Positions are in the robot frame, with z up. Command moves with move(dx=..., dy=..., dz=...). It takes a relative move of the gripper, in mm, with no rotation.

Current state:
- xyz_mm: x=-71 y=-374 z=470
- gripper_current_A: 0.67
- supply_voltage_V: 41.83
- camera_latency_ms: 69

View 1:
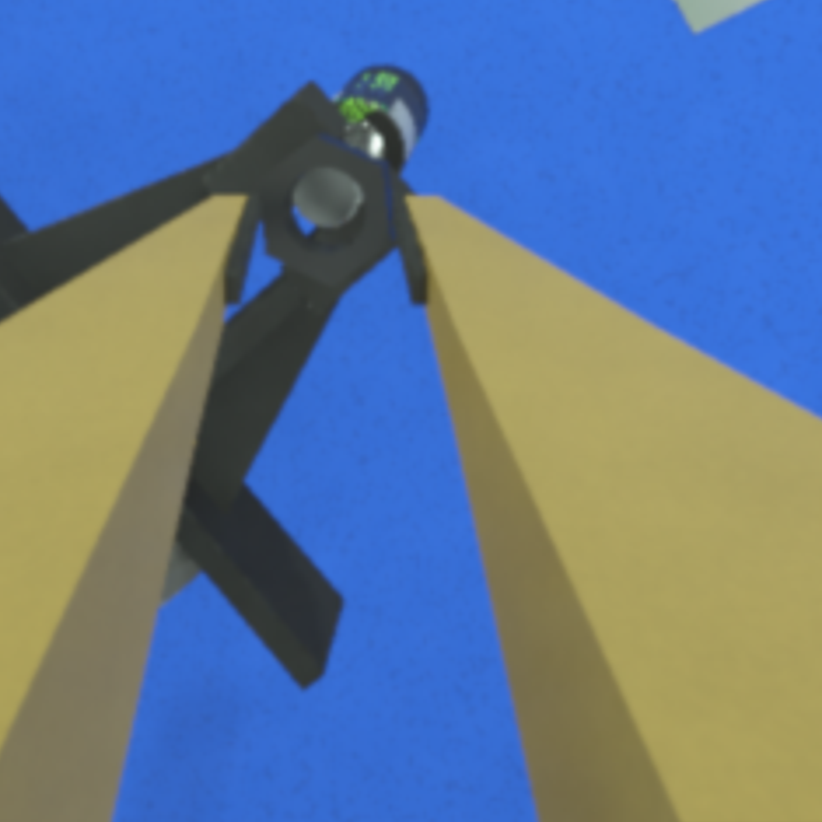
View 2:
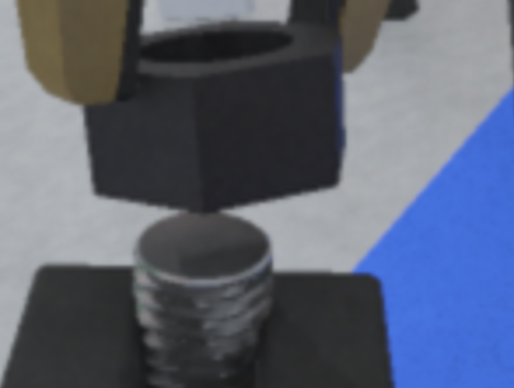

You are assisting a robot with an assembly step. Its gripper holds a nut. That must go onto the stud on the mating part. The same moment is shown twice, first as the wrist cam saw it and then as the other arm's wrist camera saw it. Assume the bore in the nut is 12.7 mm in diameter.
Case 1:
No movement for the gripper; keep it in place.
move(dx=0, dy=0, dz=0)

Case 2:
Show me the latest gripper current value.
0.67 A
